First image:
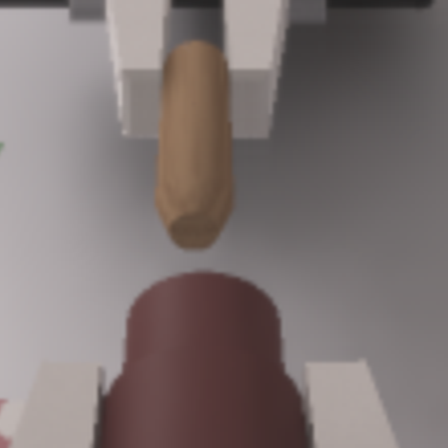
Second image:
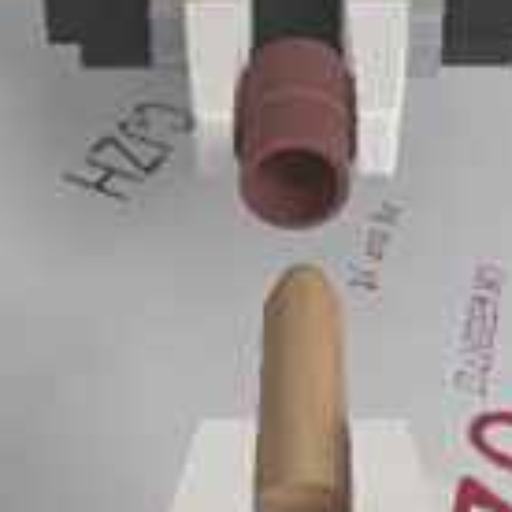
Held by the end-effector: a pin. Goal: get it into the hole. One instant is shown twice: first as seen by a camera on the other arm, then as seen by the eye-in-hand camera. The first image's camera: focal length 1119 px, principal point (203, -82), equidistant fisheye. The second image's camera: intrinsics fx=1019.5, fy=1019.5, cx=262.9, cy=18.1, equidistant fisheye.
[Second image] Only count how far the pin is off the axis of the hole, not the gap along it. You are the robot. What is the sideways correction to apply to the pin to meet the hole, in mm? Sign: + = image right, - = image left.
-1 mm

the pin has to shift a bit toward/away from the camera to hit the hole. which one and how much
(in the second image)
toward, 3 mm

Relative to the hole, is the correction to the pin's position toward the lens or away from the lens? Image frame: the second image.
Toward the lens

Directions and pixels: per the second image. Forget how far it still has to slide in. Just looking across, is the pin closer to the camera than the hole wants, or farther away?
farther away
